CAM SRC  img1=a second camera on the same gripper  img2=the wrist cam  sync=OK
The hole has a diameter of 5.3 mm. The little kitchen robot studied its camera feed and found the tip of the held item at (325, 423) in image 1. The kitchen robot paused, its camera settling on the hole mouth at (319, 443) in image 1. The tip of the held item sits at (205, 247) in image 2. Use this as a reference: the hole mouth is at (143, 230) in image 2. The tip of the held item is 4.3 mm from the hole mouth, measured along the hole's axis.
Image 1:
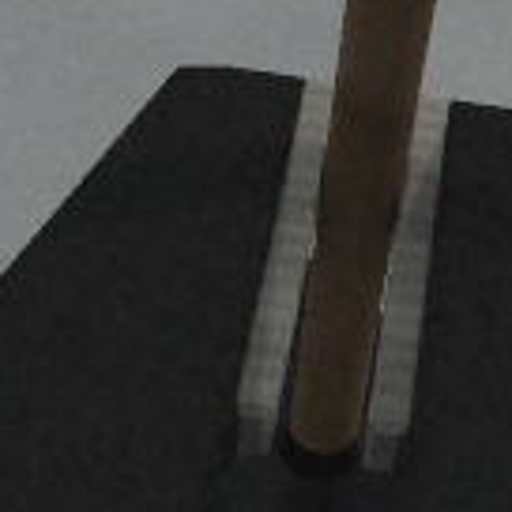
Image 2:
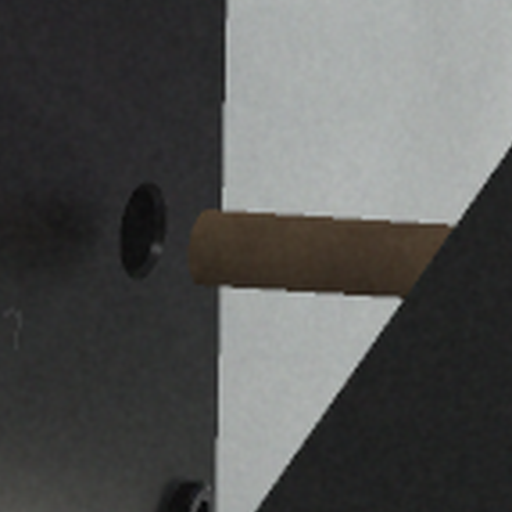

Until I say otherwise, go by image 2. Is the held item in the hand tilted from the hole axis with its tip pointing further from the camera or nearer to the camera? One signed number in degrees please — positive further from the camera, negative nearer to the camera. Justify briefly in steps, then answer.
If it were straight, the held item would be seen about 66° from end-on
It's seen about 66° from end-on
Its tail end leans 66 - 66 = 0°
=> 0
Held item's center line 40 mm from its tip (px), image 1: (386, 28)
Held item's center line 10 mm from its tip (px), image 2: (359, 257)
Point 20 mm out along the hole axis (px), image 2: (451, 250)
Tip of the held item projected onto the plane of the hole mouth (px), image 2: (138, 243)
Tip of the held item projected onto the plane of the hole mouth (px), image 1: (320, 455)
